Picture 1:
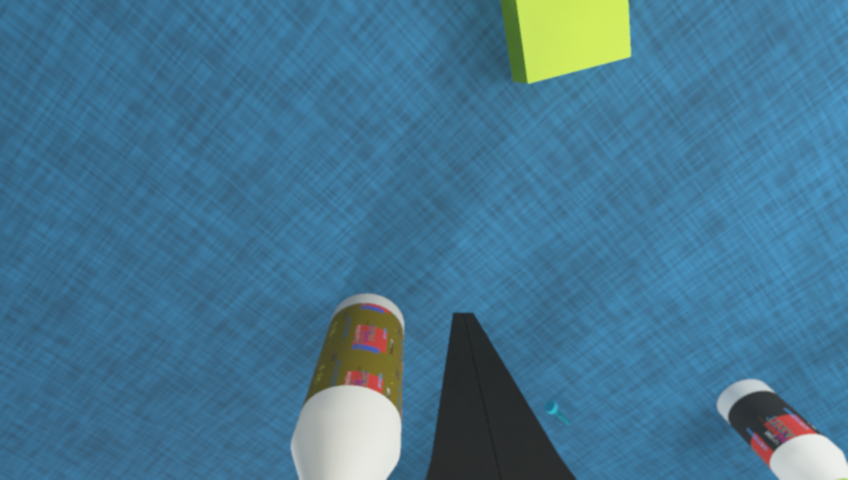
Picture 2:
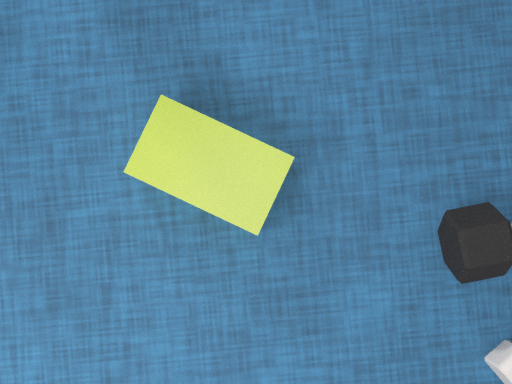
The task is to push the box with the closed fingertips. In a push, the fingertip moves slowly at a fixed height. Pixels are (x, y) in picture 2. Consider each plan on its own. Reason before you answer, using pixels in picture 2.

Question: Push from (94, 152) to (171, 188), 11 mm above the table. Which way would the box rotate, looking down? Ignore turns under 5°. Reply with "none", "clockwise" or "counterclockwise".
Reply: Center of mass: (211, 167)
Looking along the push, its line passes 28 mm right of the center of mass.
Pushing on the right turns it counterclockwise.
Answer: counterclockwise

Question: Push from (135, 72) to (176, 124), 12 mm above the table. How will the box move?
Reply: Center of mass: (211, 167)
The line of the push goes through the center of mass.
That leaves almost no lever to turn it.
Answer: It slides along with almost no turn.

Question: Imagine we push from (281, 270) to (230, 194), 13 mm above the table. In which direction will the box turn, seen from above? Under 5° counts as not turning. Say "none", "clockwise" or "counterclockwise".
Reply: Center of mass: (211, 167)
The line of the push goes through the center of mass.
That leaves almost no lever to turn it.
Answer: none

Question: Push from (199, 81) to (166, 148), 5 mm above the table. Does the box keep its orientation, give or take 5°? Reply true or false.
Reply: Center of mass: (211, 167)
Looking along the push, its line passes 40 mm right of the center of mass.
Pushing on the right turns it counterclockwise.
Answer: false

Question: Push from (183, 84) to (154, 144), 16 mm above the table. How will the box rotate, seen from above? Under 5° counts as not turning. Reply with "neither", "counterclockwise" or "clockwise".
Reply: Center of mass: (211, 167)
Looking along the push, its line passes 48 mm right of the center of mass.
Pushing on the right turns it counterclockwise.
Answer: counterclockwise

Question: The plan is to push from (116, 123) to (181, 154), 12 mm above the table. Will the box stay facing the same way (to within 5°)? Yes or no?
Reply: Center of mass: (211, 167)
The line of the push goes through the center of mass.
That leaves almost no lever to turn it.
Answer: Yes
